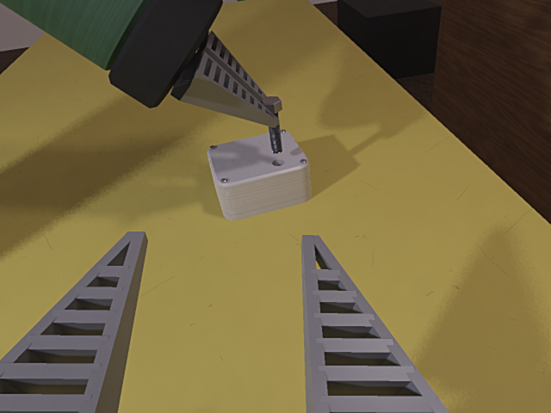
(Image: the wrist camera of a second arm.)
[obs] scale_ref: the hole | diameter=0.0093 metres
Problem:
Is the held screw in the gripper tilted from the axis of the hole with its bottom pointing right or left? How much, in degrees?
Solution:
0.0°
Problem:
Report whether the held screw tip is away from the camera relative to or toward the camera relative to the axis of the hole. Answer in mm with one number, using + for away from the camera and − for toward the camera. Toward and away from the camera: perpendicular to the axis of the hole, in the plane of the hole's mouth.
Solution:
0.3
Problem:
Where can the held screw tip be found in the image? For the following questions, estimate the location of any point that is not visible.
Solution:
(277, 151)
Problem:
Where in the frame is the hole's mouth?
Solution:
(278, 162)
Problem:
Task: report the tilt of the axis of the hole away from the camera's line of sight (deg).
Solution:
58.6
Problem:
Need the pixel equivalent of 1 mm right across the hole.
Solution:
1.4
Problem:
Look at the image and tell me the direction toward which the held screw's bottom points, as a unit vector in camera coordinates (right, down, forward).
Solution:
[0.10, 0.79, 0.60]
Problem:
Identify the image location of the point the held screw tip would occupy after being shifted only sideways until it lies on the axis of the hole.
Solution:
(276, 151)
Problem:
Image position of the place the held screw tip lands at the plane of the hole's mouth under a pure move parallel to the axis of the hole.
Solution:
(278, 162)
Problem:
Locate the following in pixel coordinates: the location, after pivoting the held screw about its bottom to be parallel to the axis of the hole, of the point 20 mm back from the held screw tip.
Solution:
(274, 126)
